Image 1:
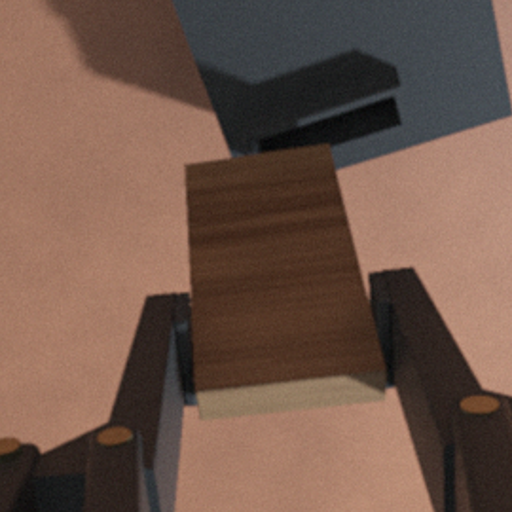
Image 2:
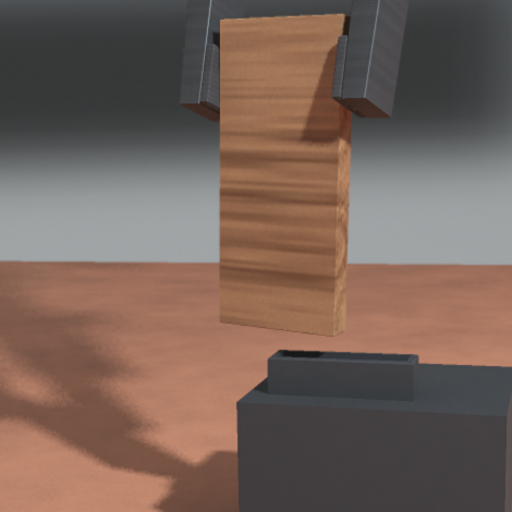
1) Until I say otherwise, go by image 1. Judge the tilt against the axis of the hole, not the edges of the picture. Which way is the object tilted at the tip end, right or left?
Left

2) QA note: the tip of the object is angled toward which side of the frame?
Left

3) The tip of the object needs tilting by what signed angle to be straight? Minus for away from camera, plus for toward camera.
-2°

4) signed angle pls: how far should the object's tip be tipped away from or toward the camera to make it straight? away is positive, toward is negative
+2°

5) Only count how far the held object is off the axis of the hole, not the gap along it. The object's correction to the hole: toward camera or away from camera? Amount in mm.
Toward camera, 2.4 mm.

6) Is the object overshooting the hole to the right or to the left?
left

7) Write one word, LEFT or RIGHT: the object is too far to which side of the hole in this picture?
LEFT

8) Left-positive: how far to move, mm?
-15.4 mm

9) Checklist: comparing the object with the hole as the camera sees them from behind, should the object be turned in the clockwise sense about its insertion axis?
No

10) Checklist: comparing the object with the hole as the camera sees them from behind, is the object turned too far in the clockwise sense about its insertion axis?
Yes

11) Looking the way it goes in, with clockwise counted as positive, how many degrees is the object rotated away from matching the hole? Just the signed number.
+13
